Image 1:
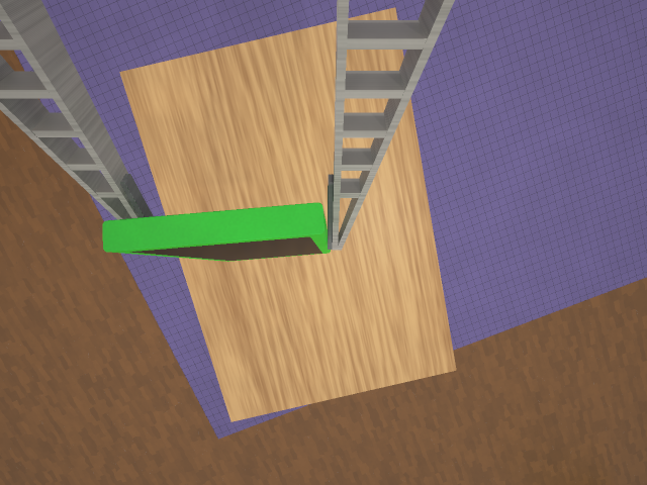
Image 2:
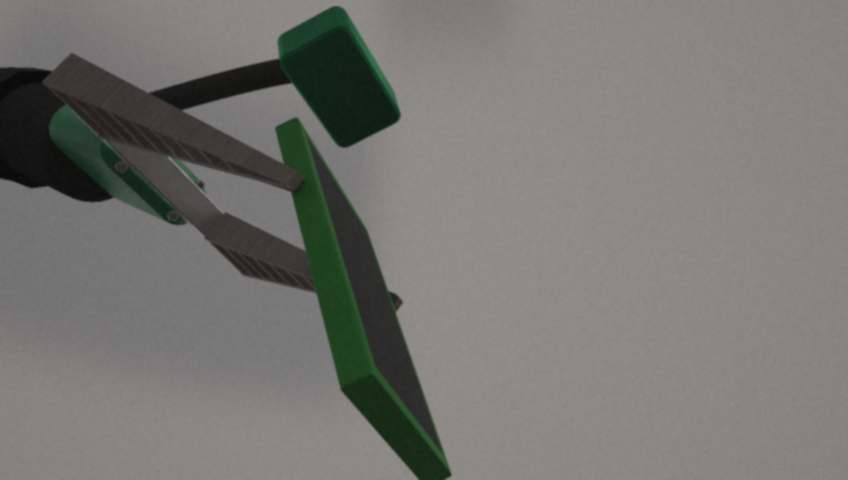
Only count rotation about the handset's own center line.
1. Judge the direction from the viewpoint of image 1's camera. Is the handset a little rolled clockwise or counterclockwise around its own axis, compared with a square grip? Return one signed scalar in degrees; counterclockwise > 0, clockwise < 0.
+5
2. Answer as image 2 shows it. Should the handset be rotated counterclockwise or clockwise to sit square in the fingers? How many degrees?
counterclockwise, 5°
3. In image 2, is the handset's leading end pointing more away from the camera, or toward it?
toward
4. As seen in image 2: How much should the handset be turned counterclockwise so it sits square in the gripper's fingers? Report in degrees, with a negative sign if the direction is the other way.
+5
